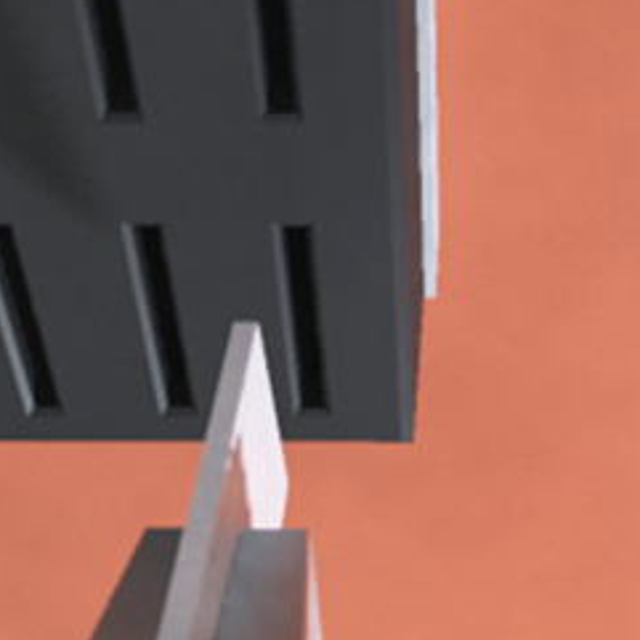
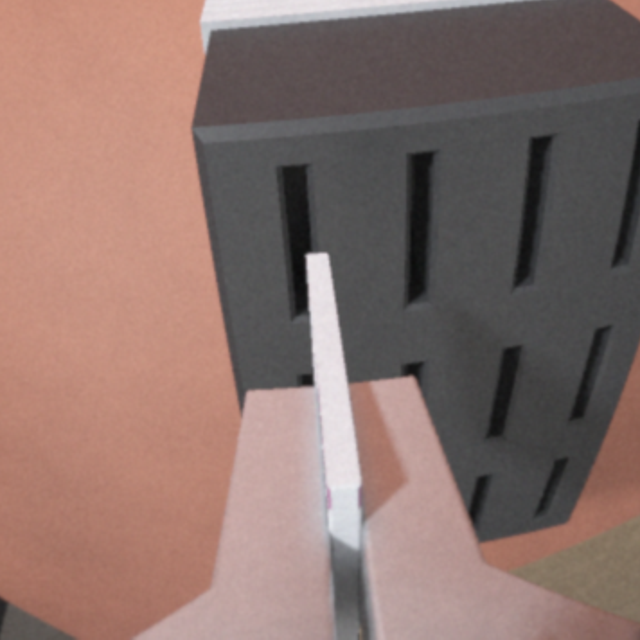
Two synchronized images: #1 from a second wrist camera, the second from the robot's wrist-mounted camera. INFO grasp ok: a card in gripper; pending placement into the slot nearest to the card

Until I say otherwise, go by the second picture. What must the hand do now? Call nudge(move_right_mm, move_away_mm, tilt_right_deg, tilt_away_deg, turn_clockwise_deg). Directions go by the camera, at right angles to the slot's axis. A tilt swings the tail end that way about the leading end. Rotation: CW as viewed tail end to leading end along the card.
nudge(-1.5, -1.5, 0, 10, 0)
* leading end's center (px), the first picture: [263, 408]
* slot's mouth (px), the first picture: [302, 325]
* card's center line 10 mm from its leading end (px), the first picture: [246, 495]
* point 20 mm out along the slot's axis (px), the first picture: [273, 452]
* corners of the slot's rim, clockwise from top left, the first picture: [278, 228], [306, 228], [324, 412], [299, 412]
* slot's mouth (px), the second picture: [301, 250]
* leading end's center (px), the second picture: [322, 344]
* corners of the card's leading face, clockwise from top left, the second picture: [306, 254], [327, 252], [335, 420], [317, 422]
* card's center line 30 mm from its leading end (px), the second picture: [344, 563]
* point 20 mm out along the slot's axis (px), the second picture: [309, 367]
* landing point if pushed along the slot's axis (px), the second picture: [313, 258]
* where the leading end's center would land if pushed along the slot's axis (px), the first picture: [287, 314]
